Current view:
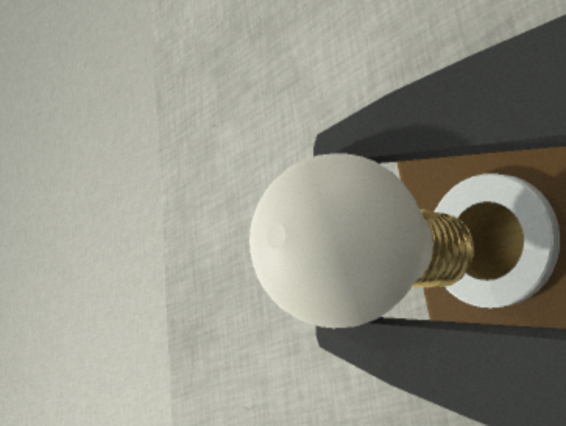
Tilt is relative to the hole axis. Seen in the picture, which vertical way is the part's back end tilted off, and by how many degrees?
Up, 4°

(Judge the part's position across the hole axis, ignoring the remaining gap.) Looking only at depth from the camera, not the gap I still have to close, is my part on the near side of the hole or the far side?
It's on the far side.

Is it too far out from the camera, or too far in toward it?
Too far out from the camera, 3 mm.

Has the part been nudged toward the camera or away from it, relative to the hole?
Away from it

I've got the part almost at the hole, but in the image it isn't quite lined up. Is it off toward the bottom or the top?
bottom

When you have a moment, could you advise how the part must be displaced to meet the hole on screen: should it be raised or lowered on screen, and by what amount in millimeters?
Raised, 2 mm

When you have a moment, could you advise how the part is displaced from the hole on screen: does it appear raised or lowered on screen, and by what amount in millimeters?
Lowered, 2 mm
